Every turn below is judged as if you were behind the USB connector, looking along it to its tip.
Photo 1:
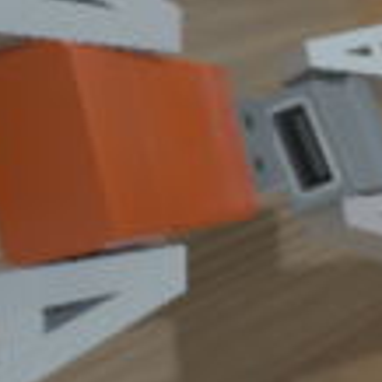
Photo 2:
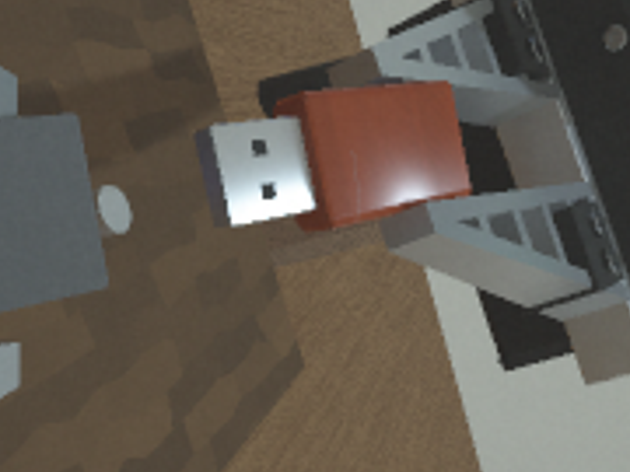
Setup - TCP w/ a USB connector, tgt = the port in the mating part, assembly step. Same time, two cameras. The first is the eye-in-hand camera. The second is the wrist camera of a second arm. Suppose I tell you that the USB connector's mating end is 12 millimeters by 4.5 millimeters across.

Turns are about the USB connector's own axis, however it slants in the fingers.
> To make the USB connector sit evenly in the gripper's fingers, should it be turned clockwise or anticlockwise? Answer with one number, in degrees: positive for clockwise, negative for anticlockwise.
+12.2
